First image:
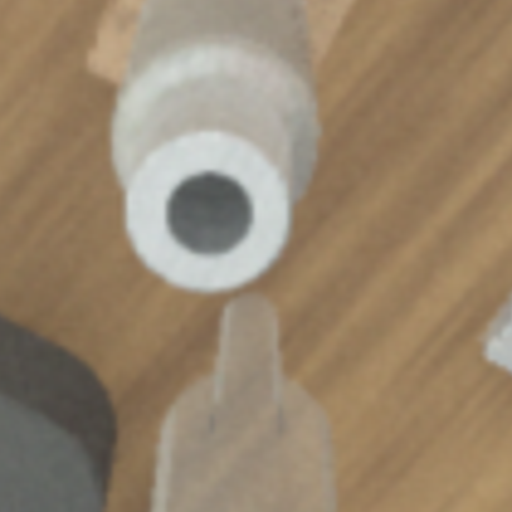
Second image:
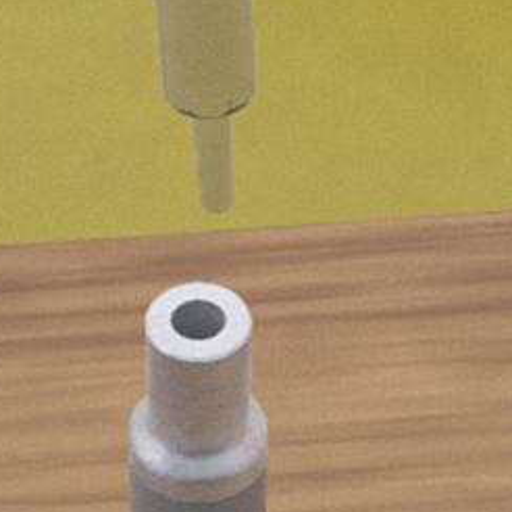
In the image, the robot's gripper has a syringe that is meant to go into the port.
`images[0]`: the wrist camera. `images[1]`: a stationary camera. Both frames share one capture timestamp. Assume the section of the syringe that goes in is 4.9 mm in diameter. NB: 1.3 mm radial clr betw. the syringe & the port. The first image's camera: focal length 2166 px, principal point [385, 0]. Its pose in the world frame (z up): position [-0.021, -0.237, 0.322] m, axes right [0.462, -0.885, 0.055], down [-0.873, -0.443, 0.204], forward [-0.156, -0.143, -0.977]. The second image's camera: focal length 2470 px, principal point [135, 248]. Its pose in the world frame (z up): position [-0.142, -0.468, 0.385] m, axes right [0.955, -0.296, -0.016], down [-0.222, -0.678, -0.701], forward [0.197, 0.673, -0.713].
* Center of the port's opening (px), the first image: [209, 214]
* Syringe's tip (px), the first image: [249, 318]
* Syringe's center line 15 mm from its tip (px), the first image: [247, 411]
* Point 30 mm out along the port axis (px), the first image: [199, 342]
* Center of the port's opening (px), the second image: [198, 319]
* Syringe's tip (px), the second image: [217, 202]
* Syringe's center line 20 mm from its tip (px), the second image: [209, 85]
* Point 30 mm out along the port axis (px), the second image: [198, 152]
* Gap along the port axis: 24.2 mm
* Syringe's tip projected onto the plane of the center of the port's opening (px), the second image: [215, 335]
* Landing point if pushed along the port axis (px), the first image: [251, 218]

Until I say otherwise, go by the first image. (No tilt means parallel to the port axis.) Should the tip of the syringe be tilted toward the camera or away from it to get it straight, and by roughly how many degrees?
Away from the camera, 4°

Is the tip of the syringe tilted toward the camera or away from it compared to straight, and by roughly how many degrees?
Toward the camera, 4°

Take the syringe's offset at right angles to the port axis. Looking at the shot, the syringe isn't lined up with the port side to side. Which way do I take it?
Left

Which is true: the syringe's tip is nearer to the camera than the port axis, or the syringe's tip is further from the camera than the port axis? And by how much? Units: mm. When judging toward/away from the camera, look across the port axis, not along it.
0.2 mm further

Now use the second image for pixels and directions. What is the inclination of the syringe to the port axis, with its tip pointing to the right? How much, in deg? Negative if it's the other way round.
3

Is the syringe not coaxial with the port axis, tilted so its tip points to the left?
No

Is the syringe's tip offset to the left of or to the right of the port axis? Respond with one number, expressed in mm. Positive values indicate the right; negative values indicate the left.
2.3
